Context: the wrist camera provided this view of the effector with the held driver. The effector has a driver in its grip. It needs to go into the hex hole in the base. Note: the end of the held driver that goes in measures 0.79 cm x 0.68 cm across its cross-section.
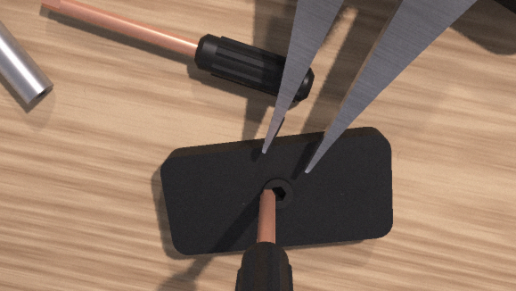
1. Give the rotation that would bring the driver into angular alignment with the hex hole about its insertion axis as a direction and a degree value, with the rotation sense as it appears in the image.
anticlockwise 7.2 deg
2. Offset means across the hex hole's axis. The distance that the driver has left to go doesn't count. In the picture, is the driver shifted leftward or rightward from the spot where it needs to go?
It's shifted leftward.
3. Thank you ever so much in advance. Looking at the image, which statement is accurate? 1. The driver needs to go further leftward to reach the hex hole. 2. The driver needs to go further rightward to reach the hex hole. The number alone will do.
2
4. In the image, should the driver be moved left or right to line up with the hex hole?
Right
